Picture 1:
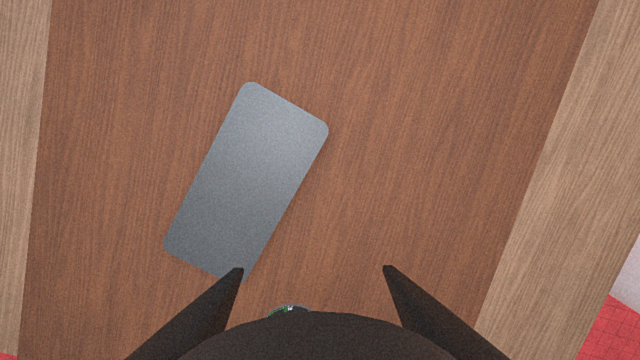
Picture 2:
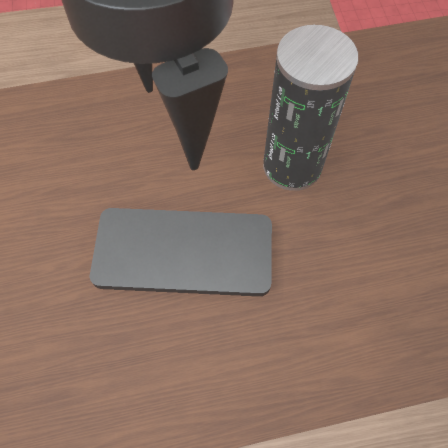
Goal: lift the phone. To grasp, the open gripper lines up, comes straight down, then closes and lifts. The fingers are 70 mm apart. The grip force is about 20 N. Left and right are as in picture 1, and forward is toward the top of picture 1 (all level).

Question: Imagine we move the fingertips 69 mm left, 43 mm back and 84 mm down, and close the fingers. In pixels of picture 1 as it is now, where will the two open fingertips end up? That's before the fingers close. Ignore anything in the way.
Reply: (175, 274) and (268, 272)

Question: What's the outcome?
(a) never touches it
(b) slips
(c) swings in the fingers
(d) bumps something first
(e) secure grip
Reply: a

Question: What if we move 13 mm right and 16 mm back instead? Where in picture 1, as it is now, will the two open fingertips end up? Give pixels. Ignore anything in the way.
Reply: (271, 299) and (406, 297)

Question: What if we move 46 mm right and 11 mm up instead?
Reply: (337, 280) and (482, 277)

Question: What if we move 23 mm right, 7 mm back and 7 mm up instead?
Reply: (289, 290) and (431, 287)

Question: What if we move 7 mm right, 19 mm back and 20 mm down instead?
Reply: (263, 285) and (386, 283)
